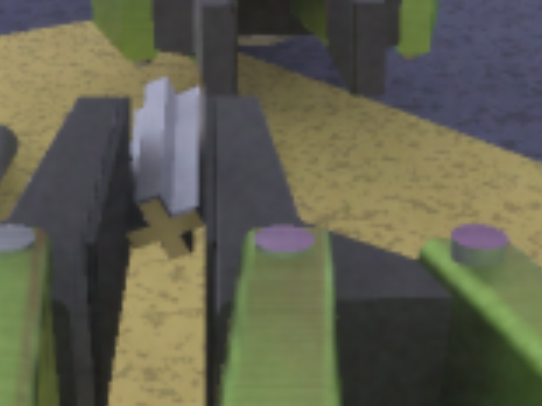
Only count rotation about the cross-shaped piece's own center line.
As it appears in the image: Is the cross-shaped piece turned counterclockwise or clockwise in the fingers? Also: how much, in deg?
counterclockwise, 24°
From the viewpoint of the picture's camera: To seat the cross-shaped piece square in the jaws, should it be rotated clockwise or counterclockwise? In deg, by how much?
clockwise, 24°
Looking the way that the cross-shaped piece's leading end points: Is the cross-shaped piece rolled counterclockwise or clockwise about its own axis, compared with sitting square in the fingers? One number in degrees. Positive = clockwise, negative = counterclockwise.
-24
